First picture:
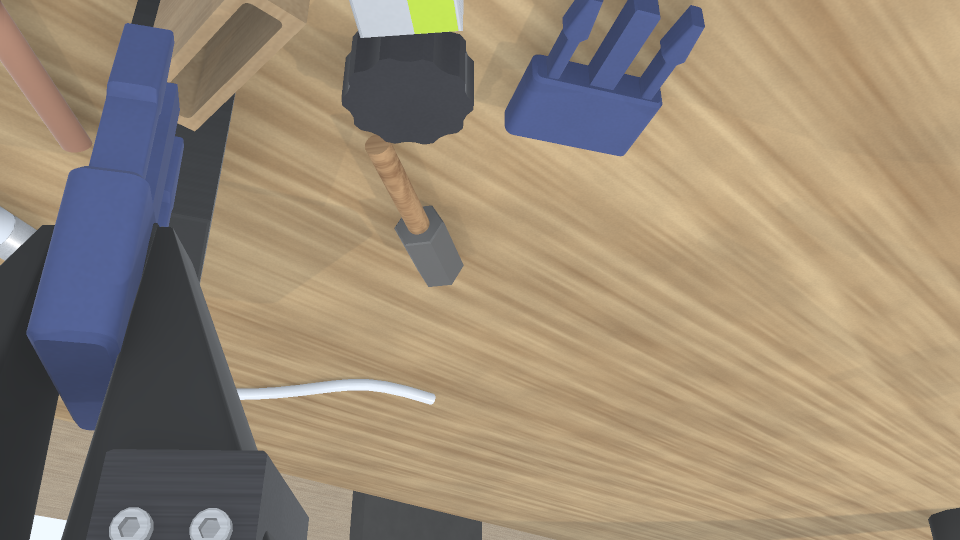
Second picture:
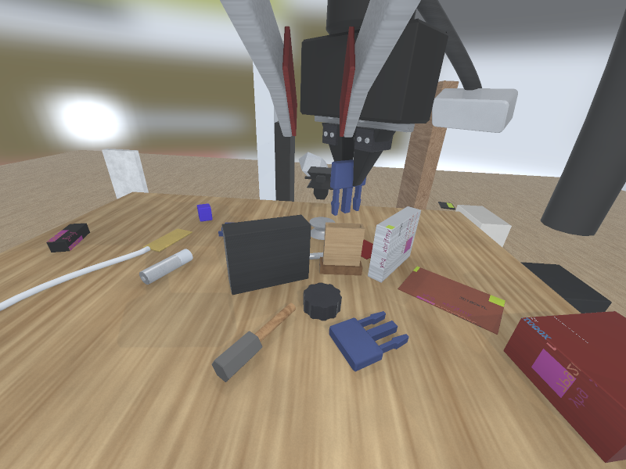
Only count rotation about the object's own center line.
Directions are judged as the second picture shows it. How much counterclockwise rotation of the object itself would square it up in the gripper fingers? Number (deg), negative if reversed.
13

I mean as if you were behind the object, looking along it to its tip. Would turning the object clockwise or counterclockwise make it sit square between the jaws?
Counterclockwise

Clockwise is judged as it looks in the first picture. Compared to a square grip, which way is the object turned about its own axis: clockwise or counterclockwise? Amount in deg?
13° clockwise
